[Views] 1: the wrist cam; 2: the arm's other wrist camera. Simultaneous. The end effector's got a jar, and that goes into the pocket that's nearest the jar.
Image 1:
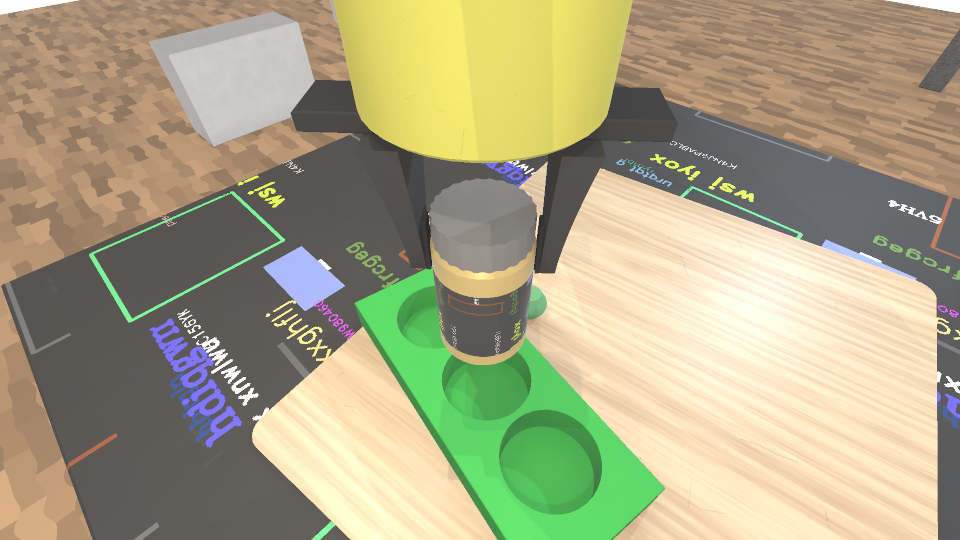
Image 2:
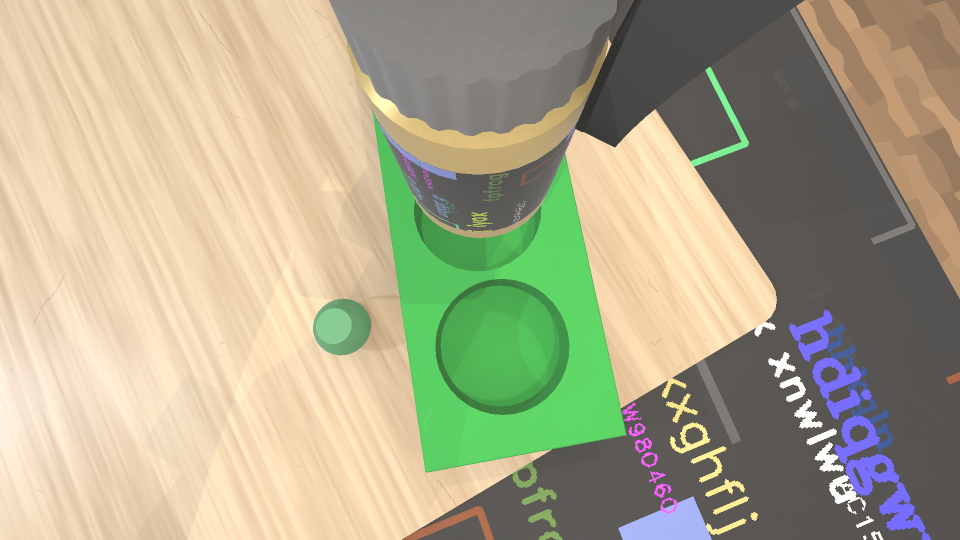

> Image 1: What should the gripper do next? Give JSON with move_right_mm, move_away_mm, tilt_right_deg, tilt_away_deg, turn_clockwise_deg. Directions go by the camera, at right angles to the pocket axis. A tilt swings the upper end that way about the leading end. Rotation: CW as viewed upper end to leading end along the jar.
{"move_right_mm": 1.7, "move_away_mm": -1.1, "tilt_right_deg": 0, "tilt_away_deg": 0, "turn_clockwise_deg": 0}
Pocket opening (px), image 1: (486, 377)
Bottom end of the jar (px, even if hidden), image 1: (483, 330)
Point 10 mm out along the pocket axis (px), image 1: (486, 367)
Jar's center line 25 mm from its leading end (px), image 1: (483, 294)
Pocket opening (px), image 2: (477, 208)
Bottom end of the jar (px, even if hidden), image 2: (479, 170)
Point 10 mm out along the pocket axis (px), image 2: (477, 199)
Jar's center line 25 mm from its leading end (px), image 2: (479, 125)
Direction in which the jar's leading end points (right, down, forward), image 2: [0.00, 0.16, 0.99]
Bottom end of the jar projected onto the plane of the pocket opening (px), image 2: (480, 212)
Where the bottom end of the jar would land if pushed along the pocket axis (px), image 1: (483, 375)
